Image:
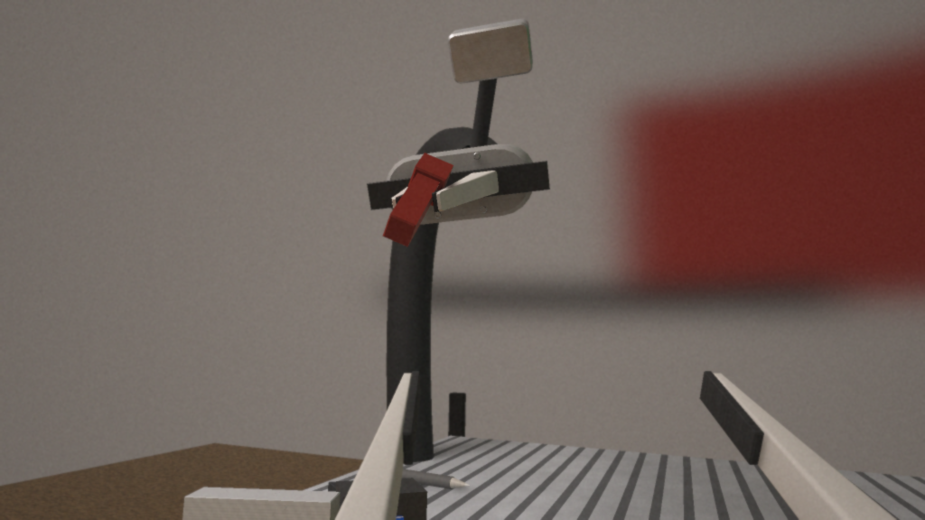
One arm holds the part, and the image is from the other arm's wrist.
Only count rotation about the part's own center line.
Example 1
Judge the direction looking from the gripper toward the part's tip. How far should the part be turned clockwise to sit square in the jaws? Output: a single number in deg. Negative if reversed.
31
